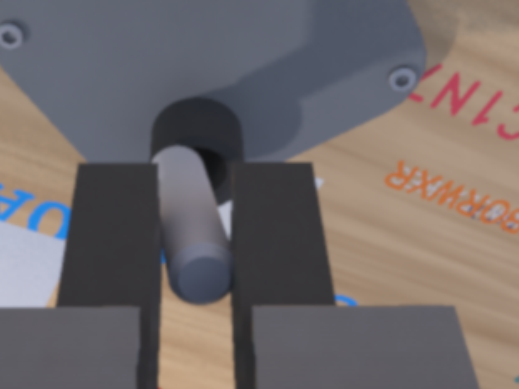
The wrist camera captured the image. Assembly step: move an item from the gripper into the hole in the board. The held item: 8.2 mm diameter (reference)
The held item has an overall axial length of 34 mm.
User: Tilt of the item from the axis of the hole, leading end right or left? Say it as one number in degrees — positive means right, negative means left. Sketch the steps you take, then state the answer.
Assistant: Leading end at (175, 169)
30 mm back along its center line: (199, 261)
If it were straight, that would be at (172, 321)
The difference has a component of 26.7 px right
At about 8.25 px/mm, that's 26.7 / 8.25 = 3.2 mm
Its back end leans asin(3.2 / 30) = 6° that way, so its leading end points left
=> -6
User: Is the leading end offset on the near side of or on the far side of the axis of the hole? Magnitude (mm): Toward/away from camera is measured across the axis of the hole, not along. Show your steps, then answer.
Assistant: Leading end at (175, 169), hole at (197, 174)
Gap along the axis ≈ 2.8 mm
Pushed straight in, it lands at (176, 158)
Its miss has a component of 16.5 px to the near side
Scale that way ≈ 5.08 px/mm
Offset = 16.5 / 5.08 = 3.2 mm
=> near side, 3.2 mm
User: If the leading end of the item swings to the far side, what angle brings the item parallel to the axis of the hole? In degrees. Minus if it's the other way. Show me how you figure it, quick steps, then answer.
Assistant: If it were straight, the item would be seen about 39° from end-on
It's seen about 22° from end-on
Its back end leans 39 - 22 = 17° to the near side, so its leading end points to the far side
=> -17
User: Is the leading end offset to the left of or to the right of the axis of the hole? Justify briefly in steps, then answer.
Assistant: Leading end at (175, 169), hole at (197, 174)
Gap along the axis ≈ 2.8 mm
Pushed straight in, it lands at (176, 158)
Its miss has a component of 21.2 px left
Scale that way ≈ 6.47 px/mm
Offset = 21.2 / 6.47 = 3.3 mm
=> left
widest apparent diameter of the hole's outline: 61 px
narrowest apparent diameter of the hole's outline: 47 px
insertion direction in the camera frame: [-0.01, -0.70, 0.72]
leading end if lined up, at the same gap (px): (197, 186)
